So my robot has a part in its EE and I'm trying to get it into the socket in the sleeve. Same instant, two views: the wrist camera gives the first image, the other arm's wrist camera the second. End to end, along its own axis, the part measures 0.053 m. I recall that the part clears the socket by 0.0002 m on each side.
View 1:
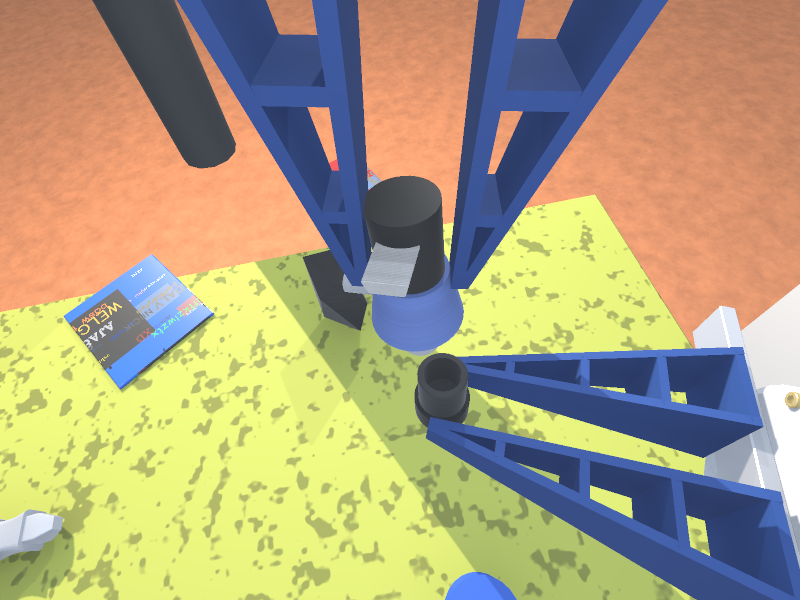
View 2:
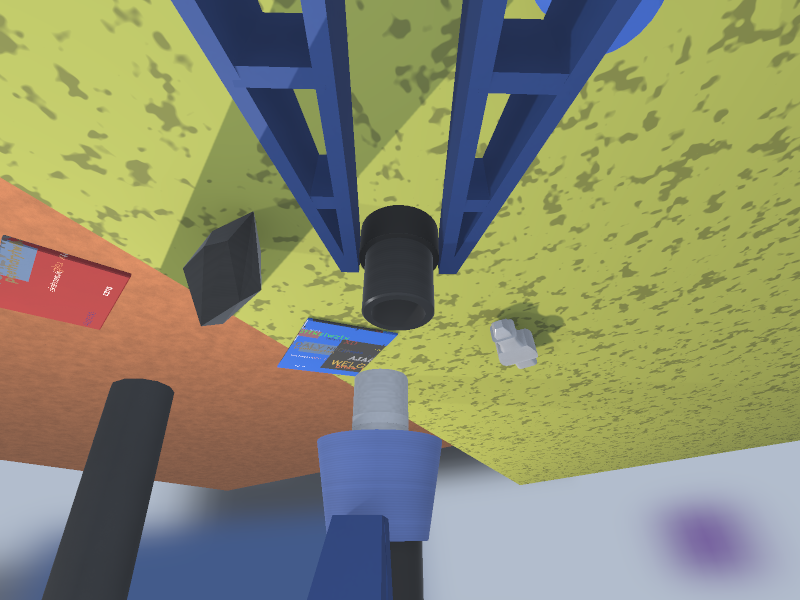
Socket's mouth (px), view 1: (442, 374)
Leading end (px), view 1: (421, 340)
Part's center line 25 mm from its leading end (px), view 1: (413, 287)
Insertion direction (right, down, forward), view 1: [0.06, 0.61, 0.79]
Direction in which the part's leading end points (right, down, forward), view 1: [0.11, 0.61, 0.79]
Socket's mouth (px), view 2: (398, 314)
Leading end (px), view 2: (381, 377)
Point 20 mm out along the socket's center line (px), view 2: (396, 400)
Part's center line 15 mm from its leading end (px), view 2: (380, 446)
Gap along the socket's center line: 12.1 mm
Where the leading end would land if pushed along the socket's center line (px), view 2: (383, 330)
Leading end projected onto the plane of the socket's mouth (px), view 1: (421, 360)
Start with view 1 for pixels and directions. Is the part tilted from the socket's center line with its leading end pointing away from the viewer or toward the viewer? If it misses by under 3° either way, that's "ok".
ok
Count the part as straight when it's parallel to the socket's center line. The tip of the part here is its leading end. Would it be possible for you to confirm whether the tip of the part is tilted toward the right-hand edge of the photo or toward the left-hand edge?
It is tilted toward the right-hand edge.
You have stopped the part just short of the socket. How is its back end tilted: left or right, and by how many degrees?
Left, 3°
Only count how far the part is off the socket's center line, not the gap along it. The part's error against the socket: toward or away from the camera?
Away
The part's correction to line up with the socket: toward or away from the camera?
Toward
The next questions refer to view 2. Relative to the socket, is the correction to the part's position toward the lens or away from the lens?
Toward the lens
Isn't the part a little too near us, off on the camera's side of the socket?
No
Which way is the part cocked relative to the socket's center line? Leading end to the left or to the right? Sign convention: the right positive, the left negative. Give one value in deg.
-1
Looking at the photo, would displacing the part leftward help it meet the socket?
No
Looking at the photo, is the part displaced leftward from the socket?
Yes
